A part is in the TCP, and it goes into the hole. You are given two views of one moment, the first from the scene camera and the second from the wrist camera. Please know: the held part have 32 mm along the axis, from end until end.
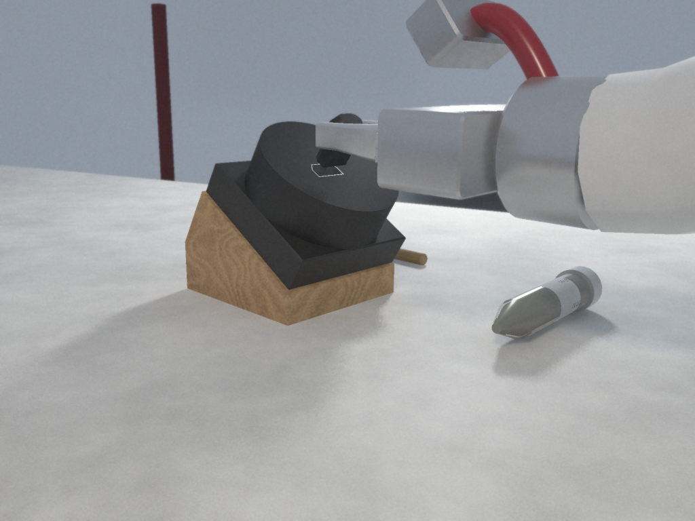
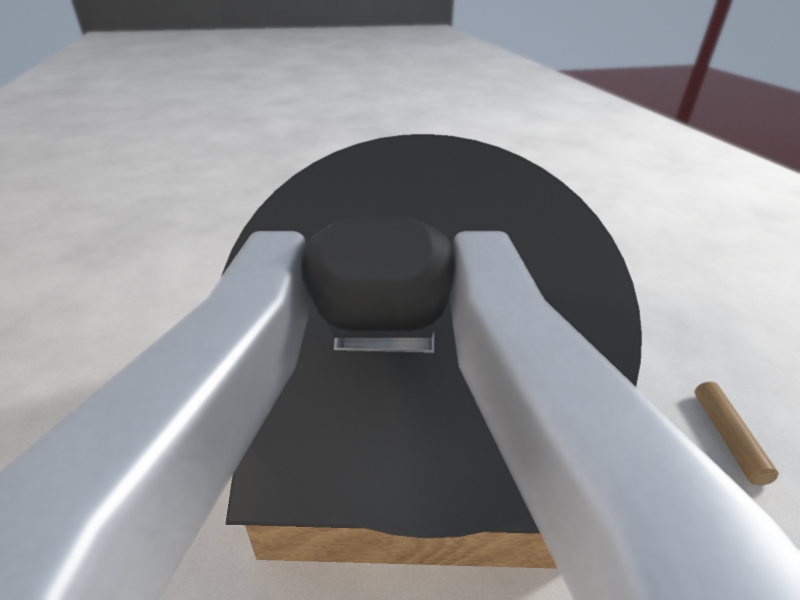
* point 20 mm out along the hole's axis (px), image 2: [382, 289]
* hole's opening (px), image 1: [325, 169]
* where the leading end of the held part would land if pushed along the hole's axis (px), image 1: [325, 169]
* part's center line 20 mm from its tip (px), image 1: [342, 135]
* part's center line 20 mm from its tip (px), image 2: [380, 278]
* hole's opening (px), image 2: [385, 324]
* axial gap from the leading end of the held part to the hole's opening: 0.7 cm
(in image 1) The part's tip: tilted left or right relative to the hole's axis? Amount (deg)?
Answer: 2° left
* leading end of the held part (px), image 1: [329, 161]
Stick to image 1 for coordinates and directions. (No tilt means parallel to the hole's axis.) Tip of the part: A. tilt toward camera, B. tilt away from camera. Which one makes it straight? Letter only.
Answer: A
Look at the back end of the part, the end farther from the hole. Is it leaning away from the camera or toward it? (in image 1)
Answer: Toward it
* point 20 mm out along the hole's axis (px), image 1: [337, 143]
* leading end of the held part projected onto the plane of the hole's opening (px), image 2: [384, 323]
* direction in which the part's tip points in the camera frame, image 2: [0.00, 0.33, 0.94]
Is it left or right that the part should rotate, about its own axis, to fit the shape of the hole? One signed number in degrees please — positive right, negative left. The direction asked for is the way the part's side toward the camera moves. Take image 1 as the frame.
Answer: -1
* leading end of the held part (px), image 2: [383, 313]
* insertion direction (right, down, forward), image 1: [-0.39, 0.73, 0.56]
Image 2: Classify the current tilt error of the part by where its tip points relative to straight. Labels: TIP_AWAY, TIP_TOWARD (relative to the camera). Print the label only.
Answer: TIP_AWAY
